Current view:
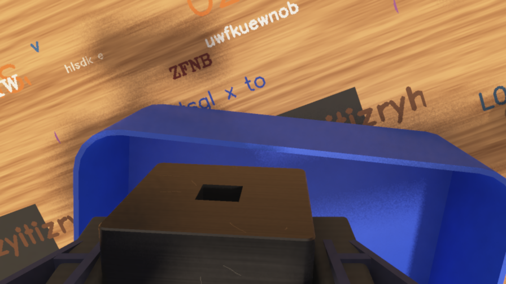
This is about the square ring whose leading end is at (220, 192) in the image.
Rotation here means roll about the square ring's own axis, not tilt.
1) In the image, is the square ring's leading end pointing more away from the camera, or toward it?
toward
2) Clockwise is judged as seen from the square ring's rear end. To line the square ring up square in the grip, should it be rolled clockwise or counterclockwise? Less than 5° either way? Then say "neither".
neither
